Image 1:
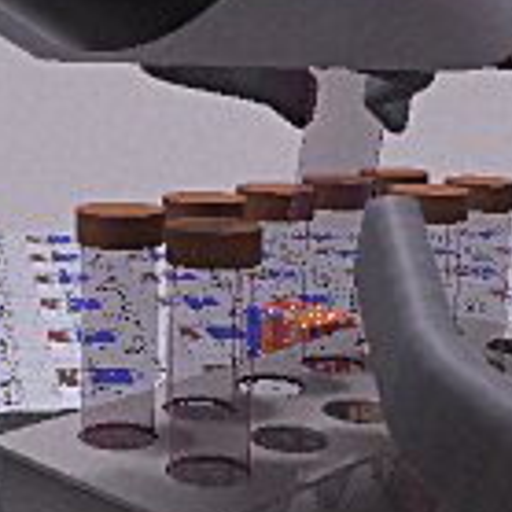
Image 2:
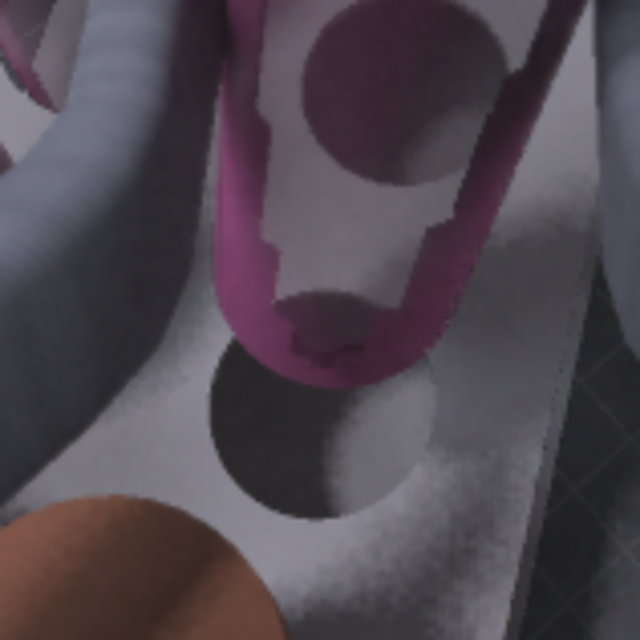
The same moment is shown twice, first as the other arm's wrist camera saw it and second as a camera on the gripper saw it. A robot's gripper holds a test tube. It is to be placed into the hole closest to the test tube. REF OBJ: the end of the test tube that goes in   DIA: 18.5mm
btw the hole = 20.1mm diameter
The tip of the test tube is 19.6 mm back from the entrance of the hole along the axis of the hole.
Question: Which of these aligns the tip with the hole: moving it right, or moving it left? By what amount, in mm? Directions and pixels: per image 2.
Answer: Left, 1.8 mm
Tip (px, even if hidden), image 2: (325, 323)
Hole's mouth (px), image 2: (322, 401)
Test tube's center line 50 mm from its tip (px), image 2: (378, 91)
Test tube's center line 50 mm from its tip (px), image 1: (337, 166)
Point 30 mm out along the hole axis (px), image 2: (288, 308)
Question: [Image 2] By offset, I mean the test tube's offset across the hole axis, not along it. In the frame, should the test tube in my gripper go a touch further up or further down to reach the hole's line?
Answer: down
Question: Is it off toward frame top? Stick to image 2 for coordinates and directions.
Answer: Yes
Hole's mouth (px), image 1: (290, 438)
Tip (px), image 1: (302, 362)
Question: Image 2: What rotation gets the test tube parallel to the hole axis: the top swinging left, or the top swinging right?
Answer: Left
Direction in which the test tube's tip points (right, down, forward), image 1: [-0.14, 0.97, 0.20]
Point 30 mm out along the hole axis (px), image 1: (293, 321)
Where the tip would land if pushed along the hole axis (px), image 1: (299, 437)
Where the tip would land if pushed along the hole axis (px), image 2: (343, 382)
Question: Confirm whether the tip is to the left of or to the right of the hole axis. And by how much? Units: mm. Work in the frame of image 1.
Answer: Right, 2.4 mm
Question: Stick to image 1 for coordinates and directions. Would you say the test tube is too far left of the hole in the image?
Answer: No
